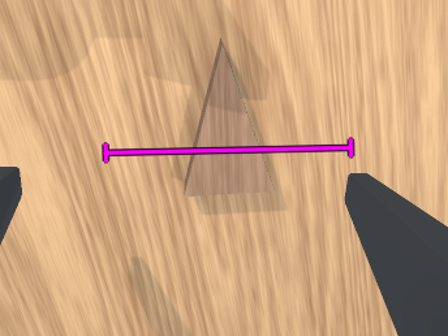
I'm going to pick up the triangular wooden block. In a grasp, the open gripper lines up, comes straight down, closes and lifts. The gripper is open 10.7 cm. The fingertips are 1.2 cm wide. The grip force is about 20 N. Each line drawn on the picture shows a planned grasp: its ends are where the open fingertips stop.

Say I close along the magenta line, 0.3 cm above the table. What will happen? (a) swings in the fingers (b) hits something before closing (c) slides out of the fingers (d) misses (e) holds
e
